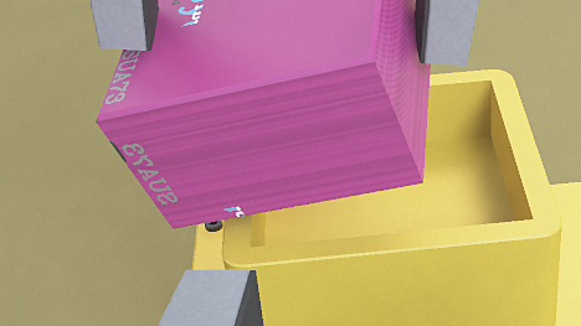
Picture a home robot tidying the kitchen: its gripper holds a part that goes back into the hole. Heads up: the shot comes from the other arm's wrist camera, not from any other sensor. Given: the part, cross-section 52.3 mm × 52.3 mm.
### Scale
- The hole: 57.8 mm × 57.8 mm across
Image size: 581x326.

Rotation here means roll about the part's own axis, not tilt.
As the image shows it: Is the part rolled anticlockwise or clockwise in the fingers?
Clockwise
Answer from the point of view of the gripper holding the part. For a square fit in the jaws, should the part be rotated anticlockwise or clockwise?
Anticlockwise
